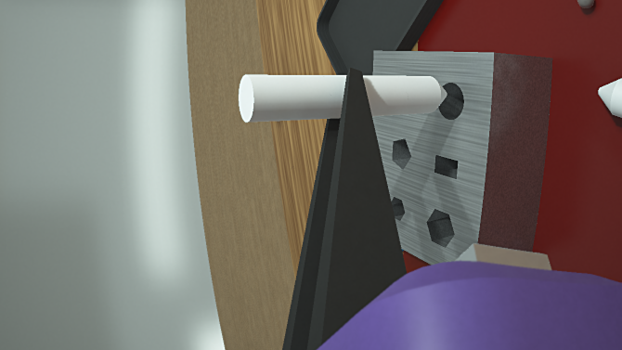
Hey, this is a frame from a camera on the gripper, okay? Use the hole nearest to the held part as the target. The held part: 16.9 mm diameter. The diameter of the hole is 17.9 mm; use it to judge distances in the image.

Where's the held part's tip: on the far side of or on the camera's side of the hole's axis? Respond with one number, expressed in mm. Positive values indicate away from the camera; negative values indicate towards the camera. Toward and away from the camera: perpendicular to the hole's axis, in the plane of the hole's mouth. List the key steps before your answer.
Leading end at (444, 94), hole at (450, 101)
Gap along the axis ≈ 5.0 mm
Pushed straight in, it lands at (451, 94)
Its miss has a component of 1.5 px towards the camera
Scale that way ≈ 1.47 px/mm
Offset = 1.5 / 1.47 = 1.0 mm
=> -1.0

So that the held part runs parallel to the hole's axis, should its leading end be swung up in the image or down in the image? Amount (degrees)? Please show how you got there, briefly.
Leading end at (444, 94)
50 mm back along its center line: (354, 96)
If it were straight, that would be at (355, 95)
The difference has a component of 1.2 px down in the image
At about 2.48 px/mm, that's 1.2 / 2.48 = 0.5 mm
Its back end leans asin(0.5 / 50) = 1° that way, so its leading end points up in the image
=> 1° down

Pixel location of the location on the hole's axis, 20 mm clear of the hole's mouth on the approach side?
(419, 102)

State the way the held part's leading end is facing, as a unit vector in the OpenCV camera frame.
[0.86, -0.01, 0.51]
